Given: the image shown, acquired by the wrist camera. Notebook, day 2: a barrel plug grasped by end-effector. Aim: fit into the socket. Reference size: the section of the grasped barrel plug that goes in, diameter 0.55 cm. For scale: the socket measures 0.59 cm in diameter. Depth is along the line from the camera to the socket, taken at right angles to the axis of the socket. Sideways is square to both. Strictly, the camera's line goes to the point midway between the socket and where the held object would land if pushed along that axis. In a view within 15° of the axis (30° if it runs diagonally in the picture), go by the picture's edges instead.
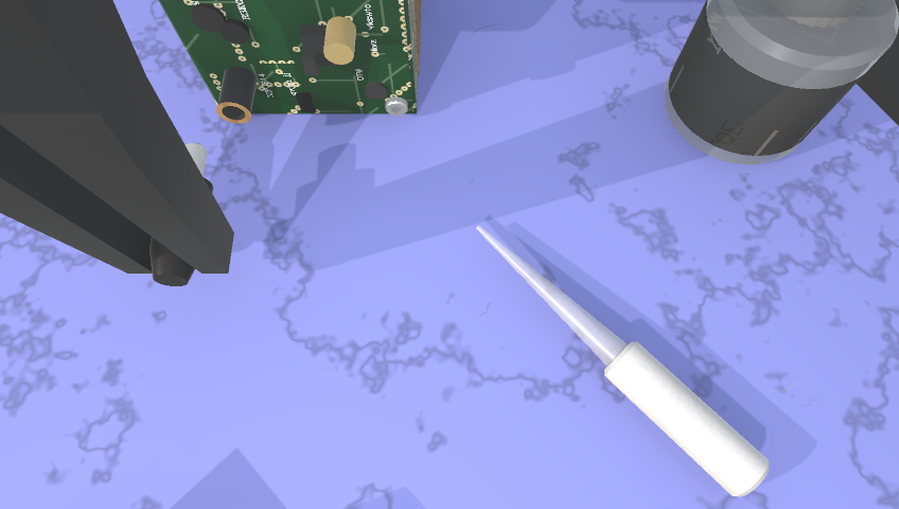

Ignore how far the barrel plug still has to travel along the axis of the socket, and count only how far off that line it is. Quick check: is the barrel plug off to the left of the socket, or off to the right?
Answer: It's off to the left.
